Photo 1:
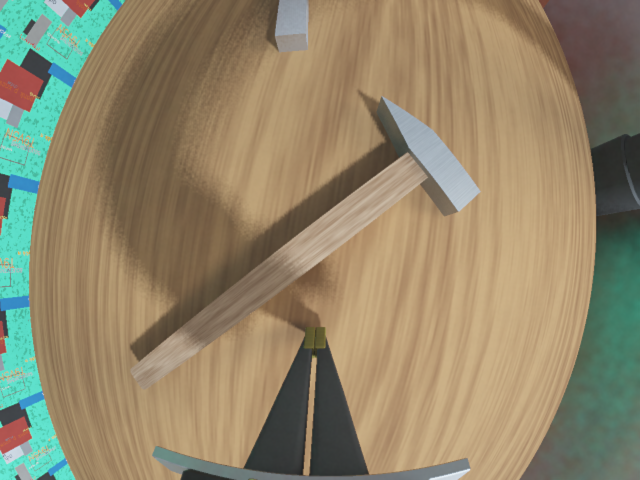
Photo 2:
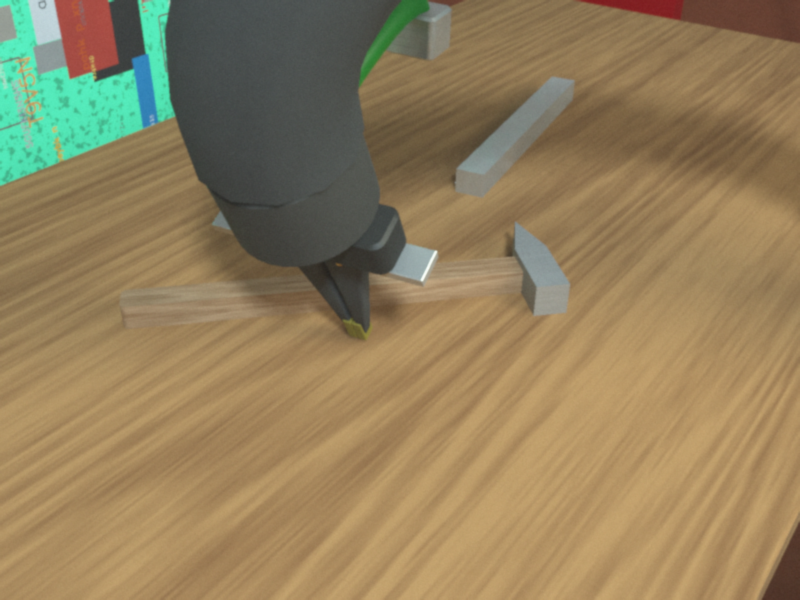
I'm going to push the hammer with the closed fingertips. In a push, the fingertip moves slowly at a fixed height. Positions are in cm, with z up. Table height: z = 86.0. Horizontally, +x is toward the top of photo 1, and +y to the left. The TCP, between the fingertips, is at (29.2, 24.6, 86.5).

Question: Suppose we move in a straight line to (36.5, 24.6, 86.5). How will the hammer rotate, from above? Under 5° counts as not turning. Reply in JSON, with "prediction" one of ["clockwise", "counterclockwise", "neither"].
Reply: {"prediction": "clockwise"}
